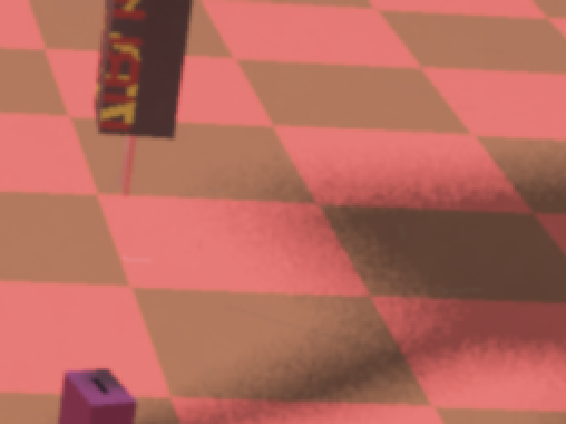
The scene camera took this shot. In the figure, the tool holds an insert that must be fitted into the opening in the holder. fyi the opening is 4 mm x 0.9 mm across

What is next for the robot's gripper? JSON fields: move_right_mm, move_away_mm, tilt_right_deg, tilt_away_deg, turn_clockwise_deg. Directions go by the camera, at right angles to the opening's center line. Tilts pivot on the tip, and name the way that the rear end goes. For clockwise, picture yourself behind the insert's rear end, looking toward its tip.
{"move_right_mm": 0.0, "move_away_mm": 0.0, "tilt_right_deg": 0, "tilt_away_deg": 0, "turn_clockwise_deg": -18}

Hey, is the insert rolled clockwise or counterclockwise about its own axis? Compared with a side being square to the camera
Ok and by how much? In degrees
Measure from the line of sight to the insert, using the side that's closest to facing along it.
Unclear from this view: probably between 9° clockwise and 21° counterclockwise. A closer look or another angle would help.
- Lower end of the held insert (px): [124, 189]
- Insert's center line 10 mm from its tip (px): [136, 98]
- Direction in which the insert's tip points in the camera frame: [-0.07, 0.86, 0.50]

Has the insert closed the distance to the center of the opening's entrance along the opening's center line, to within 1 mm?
No
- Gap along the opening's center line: 23.0 mm
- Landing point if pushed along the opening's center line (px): [100, 386]
